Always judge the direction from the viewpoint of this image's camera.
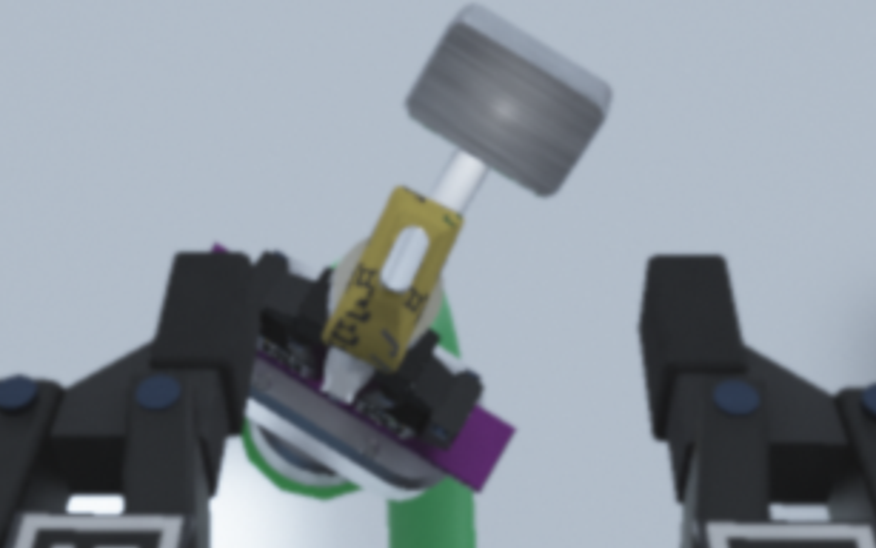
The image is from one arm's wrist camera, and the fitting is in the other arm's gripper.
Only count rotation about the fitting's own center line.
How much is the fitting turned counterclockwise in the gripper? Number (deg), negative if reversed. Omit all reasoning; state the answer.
7

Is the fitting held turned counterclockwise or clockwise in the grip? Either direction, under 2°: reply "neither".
Counterclockwise
